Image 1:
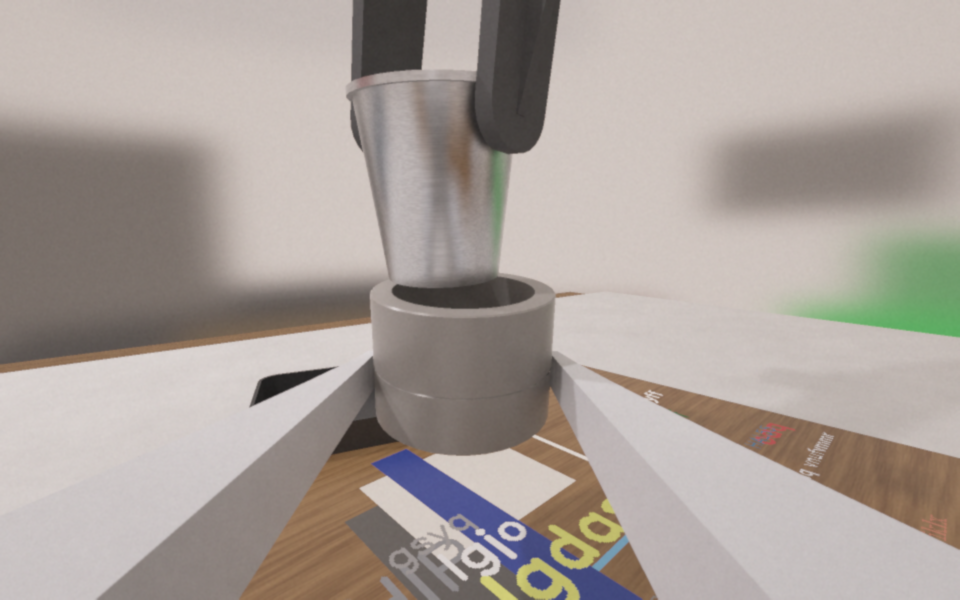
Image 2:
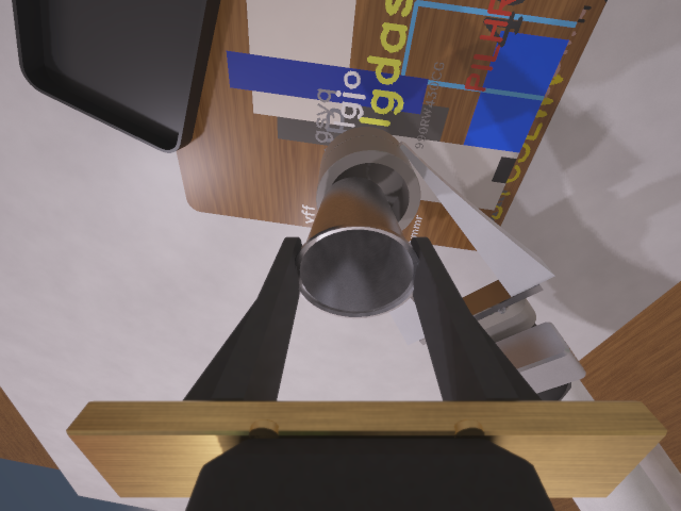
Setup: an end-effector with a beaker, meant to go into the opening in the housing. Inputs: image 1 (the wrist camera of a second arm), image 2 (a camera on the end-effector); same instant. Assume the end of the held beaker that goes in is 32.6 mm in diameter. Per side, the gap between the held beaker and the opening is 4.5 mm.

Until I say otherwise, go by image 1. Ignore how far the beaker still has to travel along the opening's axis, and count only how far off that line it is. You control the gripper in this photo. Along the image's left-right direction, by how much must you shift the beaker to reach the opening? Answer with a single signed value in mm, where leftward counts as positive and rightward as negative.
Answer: -5.7 mm

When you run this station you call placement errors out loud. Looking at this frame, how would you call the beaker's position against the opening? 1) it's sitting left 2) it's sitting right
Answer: 1

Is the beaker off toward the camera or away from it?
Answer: away

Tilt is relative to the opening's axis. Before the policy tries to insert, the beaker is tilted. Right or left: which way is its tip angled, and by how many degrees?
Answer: Right, 2 degrees
